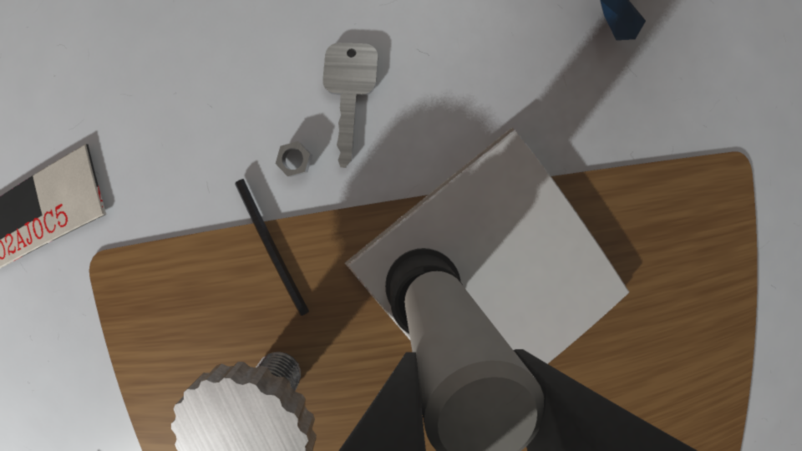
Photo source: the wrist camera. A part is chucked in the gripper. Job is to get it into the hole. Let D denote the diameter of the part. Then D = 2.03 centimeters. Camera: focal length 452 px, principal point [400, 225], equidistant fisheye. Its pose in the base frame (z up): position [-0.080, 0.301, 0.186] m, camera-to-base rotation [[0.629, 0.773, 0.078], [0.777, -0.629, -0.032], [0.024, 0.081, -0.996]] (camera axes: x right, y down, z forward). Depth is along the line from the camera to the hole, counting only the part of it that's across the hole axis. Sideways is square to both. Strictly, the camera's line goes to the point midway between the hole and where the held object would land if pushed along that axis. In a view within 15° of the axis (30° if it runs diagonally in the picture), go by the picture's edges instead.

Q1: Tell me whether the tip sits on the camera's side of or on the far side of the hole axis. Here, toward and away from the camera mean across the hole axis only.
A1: camera's side
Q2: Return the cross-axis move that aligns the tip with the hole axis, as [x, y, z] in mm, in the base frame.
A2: [0.2, -2.5, 0.0]
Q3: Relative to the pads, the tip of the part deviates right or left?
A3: left
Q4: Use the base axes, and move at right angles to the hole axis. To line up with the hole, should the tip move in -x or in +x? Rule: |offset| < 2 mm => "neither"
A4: neither
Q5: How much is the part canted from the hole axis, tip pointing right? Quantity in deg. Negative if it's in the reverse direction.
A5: 0
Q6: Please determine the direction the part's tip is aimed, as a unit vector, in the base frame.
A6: [0.00, -0.01, -1.00]
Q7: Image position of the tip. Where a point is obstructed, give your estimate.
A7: [435, 300]
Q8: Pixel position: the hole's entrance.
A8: [428, 303]
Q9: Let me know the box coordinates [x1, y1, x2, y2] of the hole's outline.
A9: [398, 273, 459, 331]
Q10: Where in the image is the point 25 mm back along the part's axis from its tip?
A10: [444, 321]
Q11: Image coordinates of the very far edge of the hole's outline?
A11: [438, 329]
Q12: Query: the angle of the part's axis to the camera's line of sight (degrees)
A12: 15
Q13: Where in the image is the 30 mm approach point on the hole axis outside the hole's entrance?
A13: [438, 330]
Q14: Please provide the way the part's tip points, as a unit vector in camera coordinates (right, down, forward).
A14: [-0.03, -0.08, 1.00]
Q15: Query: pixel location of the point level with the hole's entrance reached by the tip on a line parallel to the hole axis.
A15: [434, 298]
